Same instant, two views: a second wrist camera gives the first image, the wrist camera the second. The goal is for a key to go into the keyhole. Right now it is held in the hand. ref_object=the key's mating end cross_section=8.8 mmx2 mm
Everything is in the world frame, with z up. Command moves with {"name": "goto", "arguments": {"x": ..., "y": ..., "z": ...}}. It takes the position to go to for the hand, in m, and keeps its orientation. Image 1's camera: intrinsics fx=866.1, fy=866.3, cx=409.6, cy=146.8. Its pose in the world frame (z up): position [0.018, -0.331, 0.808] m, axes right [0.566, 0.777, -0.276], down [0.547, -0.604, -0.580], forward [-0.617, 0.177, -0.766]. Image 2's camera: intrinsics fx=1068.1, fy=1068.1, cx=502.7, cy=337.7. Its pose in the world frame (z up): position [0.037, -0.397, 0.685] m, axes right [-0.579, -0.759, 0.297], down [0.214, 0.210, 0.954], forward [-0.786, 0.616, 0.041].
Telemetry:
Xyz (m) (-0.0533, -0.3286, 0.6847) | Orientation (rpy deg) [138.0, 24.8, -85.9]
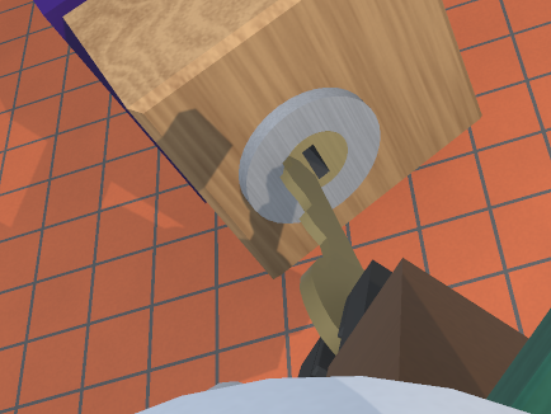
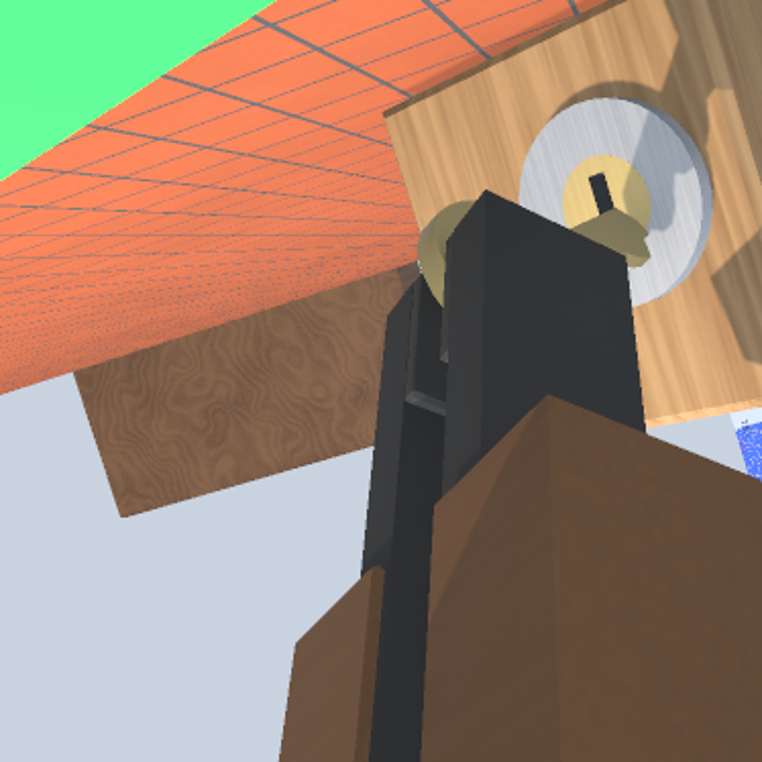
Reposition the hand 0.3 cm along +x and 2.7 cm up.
{"name": "goto", "arguments": {"x": -0.0503, "y": -0.3286, "z": 0.7117}}
